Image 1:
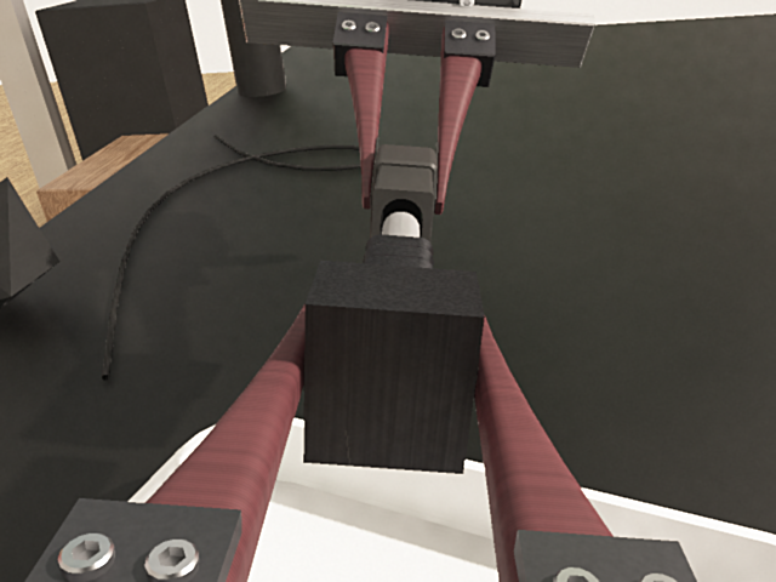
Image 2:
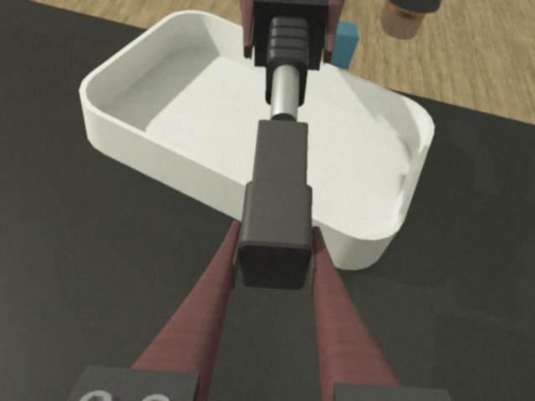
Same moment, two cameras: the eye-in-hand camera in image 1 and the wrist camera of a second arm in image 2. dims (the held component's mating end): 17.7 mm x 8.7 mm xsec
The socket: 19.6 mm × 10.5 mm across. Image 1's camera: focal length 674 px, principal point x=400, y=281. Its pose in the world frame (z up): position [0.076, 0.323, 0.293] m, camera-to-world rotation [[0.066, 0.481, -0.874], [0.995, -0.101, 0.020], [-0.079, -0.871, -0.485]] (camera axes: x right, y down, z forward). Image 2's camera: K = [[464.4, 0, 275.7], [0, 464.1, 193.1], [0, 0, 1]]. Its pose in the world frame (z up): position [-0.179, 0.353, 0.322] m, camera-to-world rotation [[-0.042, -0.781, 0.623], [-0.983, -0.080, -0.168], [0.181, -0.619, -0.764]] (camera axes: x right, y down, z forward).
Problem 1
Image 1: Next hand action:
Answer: It's lined up and straight, so push it straight in.
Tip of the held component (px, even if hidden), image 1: x=399, y=245
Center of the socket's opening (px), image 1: x=400, y=235
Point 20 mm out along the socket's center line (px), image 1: x=398, y=267
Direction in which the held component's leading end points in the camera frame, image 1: [0.03, -0.41, 0.91]
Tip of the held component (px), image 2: x=282, y=131
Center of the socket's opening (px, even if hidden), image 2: x=281, y=147
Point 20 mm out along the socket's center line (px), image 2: x=284, y=101
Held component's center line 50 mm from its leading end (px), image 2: x=289, y=33
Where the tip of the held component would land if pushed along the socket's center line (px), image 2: x=281, y=147
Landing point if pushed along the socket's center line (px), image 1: x=400, y=235
